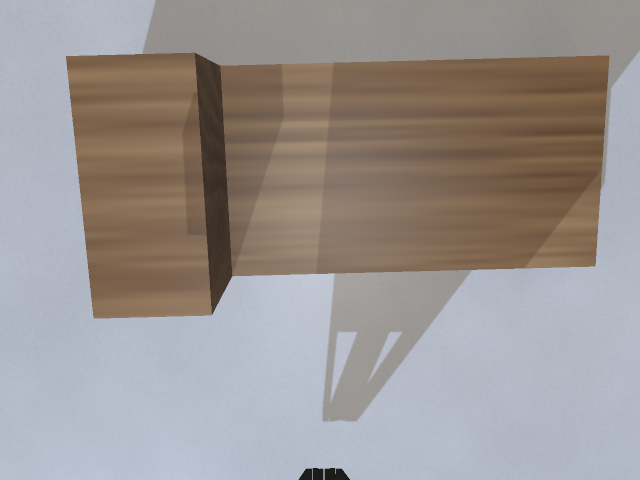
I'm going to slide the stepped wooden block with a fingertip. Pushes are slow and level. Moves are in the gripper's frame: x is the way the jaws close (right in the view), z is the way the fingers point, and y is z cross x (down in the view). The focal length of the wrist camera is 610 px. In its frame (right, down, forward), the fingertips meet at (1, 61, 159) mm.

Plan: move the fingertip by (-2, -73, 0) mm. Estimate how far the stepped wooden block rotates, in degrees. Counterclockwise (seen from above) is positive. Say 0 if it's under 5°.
0
